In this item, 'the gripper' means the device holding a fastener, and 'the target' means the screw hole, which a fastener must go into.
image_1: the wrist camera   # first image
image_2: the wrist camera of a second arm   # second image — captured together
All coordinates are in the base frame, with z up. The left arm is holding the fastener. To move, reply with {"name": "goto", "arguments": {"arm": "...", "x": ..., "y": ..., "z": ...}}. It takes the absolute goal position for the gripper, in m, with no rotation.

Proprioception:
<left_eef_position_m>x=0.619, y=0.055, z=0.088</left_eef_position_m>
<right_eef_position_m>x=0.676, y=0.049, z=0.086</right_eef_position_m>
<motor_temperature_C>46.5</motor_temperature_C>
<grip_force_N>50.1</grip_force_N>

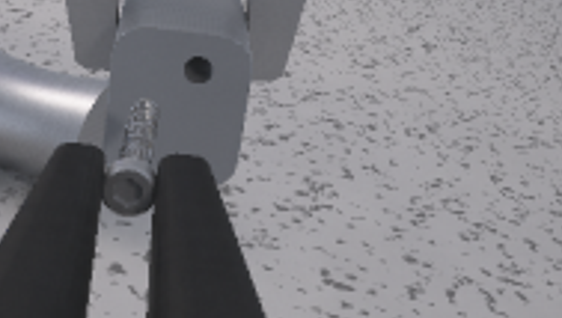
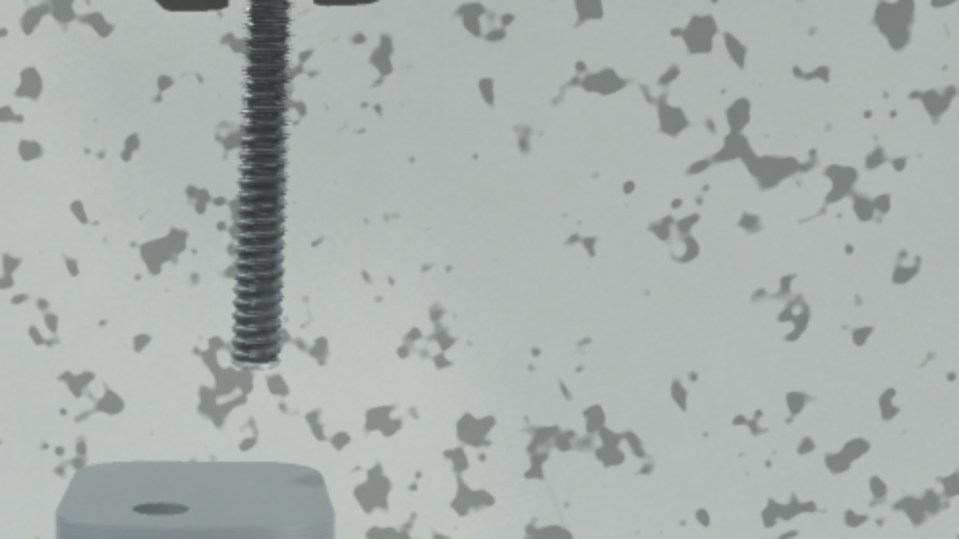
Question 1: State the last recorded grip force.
50.1 N
